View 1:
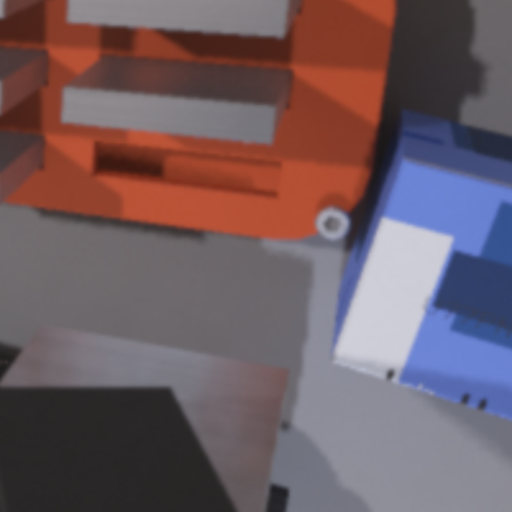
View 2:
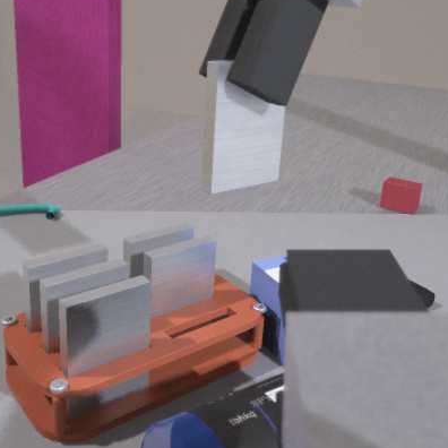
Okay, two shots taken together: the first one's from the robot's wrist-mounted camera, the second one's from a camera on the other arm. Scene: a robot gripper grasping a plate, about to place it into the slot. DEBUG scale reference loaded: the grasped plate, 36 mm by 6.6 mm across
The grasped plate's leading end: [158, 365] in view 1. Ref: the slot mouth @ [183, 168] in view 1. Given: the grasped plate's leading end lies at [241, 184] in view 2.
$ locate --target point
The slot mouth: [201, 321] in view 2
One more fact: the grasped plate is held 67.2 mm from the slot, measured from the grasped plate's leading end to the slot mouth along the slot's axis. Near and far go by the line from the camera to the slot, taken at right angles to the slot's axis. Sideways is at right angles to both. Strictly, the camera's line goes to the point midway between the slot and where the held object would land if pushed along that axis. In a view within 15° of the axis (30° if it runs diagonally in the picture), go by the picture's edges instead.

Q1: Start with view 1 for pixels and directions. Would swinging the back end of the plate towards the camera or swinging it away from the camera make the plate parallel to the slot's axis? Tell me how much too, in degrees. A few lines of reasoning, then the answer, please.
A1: If it were straight, the plate would be seen about 27° from end-on
It's seen about 27° from end-on
Its back end leans 27 - 27 = 0°
Answer: 0 degrees
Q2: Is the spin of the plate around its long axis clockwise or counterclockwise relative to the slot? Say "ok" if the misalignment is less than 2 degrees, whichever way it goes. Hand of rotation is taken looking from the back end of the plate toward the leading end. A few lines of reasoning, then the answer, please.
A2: Across its leading end, its midline runs from [40, 343] to [286, 389]
Matched to the slot, that would run from [40, 343] to [286, 389]
So it's rolled about 0°
Answer: ok
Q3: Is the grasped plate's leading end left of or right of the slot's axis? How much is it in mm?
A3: 11.3 mm right
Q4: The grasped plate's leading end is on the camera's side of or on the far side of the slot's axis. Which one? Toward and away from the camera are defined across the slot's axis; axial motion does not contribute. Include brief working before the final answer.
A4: View 1: leading end at [158, 365], slot at [183, 168]
View 2: leading end at [241, 184], slot at [201, 321]
Let g be the gap along the axis, d the offset away from view 1's camera, and s the offset to the right in view 1
s ≈ 11.3 mm
In view 1 it looks 27.0 mm out along the axis: 0.31 g + 0.95 d - 0.08 s = 27.0
In view 2 it looks 55.1 mm out along the axis: 0.85 g - 0.5 d + 0.17 s = 55.1
Solving: g = 67.0 mm, d = 7.5 mm
Answer: far side
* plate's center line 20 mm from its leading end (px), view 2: [244, 137]
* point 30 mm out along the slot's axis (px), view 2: [205, 261]
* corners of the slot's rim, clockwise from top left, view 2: [163, 330], [228, 306], [238, 313], [172, 338]
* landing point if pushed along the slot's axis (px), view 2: [230, 327]
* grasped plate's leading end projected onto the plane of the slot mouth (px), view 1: [219, 224]
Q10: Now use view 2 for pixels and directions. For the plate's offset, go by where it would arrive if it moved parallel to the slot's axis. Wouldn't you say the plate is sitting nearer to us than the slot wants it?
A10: Yes
